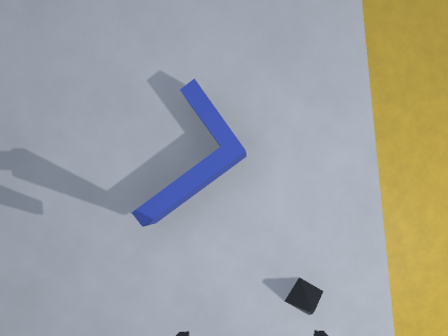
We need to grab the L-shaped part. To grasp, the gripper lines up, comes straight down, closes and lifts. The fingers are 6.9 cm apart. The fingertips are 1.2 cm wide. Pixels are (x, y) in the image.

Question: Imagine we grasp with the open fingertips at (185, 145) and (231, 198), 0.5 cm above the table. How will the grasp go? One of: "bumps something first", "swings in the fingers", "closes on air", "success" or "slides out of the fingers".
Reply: success
